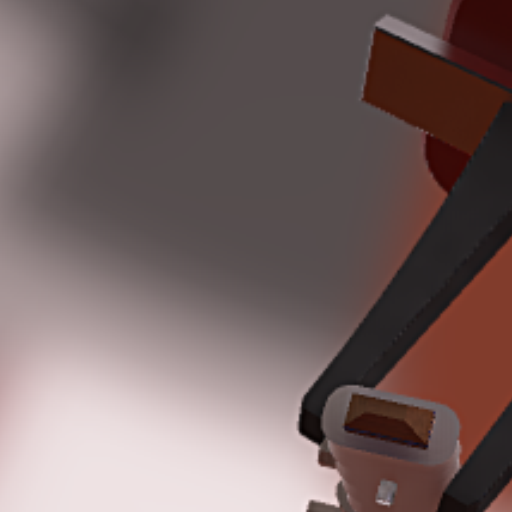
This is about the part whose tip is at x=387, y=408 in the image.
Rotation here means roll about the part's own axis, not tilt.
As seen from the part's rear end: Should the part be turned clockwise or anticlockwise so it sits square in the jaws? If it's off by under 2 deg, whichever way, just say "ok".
Anticlockwise

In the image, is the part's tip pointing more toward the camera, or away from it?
Toward

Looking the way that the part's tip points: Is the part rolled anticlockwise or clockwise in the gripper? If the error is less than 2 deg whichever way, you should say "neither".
Clockwise
